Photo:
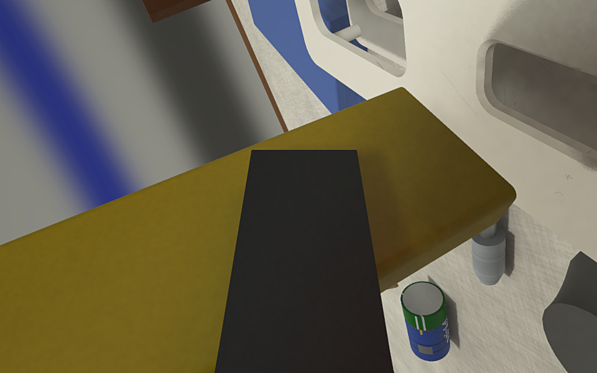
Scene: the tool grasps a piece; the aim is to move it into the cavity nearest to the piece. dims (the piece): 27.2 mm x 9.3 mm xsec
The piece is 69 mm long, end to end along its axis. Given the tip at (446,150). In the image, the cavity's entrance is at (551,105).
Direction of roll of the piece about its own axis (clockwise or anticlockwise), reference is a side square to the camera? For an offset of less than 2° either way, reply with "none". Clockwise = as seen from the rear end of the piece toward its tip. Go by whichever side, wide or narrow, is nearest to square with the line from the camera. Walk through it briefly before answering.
Across its tip, its midline runs from (398,104) to (505,206)
Square to the camera, that would run from (411,83) to (483,220)
So it's rolled about 27° anticlockwise
So: anticlockwise
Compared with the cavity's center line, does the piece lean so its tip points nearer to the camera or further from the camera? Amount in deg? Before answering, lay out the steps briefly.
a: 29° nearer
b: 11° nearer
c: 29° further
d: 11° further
If it were straight, the piece would be seen about 61° from end-on
It's seen about 50° from end-on
Its rear end leans 61 - 50 = 11° nearer to the camera, so its tip points further from the camera
So: d
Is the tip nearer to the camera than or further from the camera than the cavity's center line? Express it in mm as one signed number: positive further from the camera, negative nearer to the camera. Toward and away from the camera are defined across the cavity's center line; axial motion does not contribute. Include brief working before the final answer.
Tip at (446,150), cavity at (551,105)
Gap along the axis ≈ 16.7 mm
Pushed straight in, it lands at (524,110)
Its miss has a component of 25.0 px further from the camera
Scale that way ≈ 4.49 px/mm
Offset = 25.0 / 4.49 = 5.6 mm
So: 5.6
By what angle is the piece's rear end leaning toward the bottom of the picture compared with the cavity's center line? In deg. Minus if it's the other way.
-1
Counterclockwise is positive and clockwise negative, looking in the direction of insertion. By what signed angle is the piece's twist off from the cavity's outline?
-18°
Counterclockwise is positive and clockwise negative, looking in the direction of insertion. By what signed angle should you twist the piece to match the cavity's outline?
+18°
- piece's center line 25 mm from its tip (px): (321,212)
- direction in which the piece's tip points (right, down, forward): [0.85, -0.39, 0.35]
